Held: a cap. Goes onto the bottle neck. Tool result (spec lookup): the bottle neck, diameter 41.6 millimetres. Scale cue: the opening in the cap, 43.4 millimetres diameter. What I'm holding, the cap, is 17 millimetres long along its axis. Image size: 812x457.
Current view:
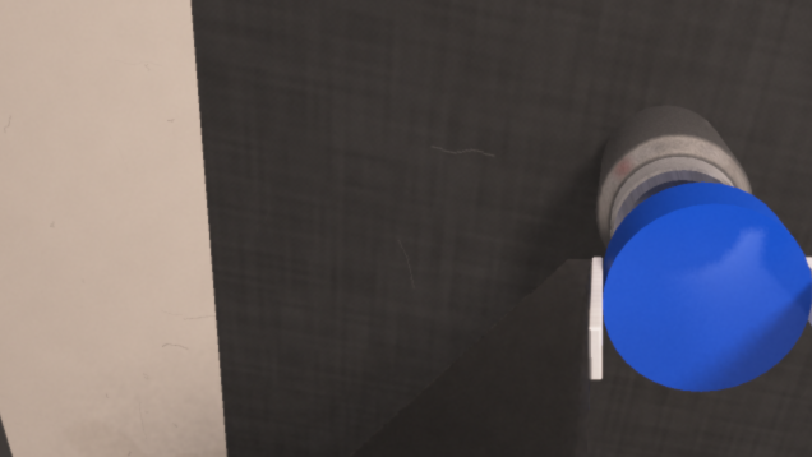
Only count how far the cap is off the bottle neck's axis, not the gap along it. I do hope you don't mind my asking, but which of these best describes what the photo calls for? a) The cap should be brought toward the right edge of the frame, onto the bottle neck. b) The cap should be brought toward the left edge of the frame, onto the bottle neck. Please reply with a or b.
b
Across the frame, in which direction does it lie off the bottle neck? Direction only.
right
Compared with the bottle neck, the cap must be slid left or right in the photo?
Left
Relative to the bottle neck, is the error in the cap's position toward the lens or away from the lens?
Toward the lens
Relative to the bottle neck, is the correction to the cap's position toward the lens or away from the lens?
Away from the lens
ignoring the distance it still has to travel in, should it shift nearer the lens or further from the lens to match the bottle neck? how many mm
further from the lens, 1.7 mm
